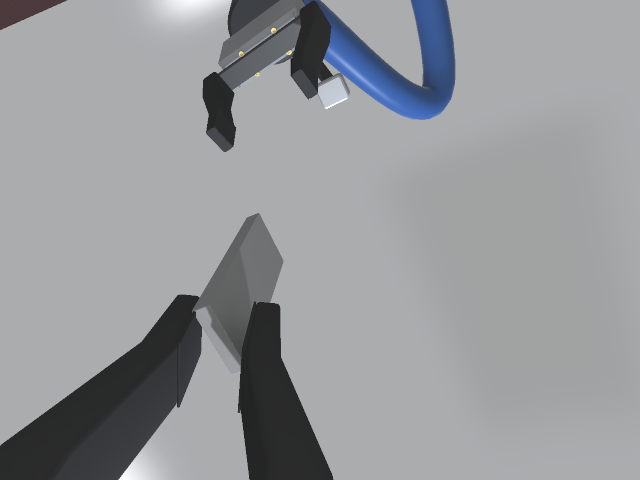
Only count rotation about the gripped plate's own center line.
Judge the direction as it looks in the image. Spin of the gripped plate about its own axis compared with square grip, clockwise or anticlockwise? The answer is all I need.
anticlockwise
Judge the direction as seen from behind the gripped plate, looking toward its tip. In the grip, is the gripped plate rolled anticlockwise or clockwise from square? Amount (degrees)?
anticlockwise, 30.2°
